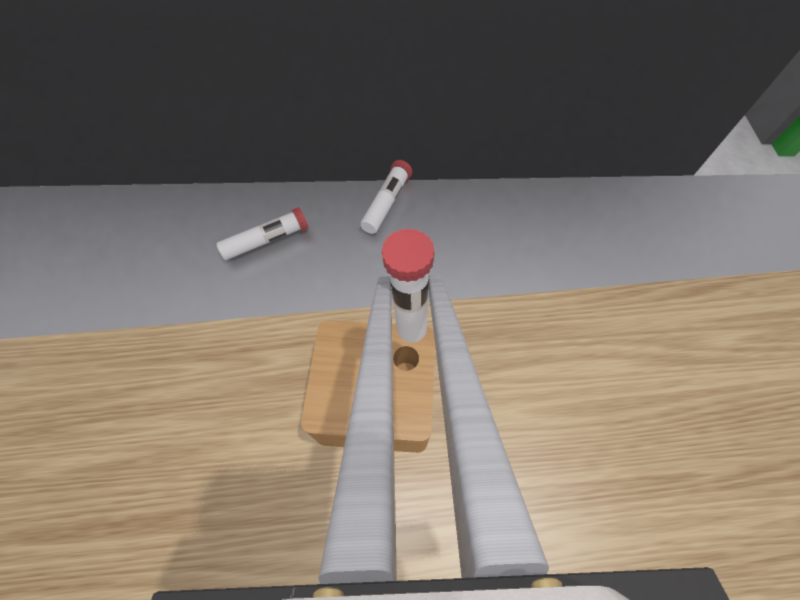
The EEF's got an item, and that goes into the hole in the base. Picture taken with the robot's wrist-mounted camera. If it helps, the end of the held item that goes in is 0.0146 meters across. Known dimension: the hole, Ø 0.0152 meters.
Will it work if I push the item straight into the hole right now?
No. Tilt the item's back end 2 deg right, pivoting on its tip. Move the item 2.6 mm left and 0.9 mm away from the camera. Then push it straight in.
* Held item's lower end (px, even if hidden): (411, 329)
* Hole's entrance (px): (406, 358)
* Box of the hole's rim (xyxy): [393, 346, 419, 370]
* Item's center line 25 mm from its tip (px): (410, 306)
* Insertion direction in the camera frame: [0.00, 0.46, 0.89]
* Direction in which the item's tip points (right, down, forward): [0.04, 0.46, 0.89]
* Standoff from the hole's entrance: 44.4 mm
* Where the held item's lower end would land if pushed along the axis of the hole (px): (410, 359)
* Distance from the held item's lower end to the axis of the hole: 2.7 mm
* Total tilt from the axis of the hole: 2 deg
